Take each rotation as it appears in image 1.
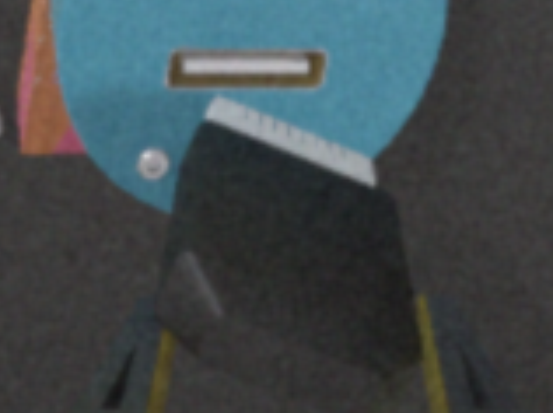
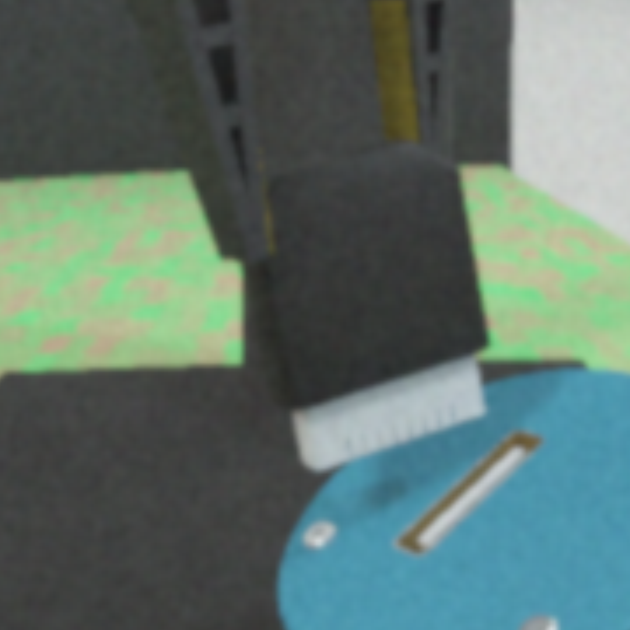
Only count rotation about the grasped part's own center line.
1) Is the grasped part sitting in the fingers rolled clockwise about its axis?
Yes
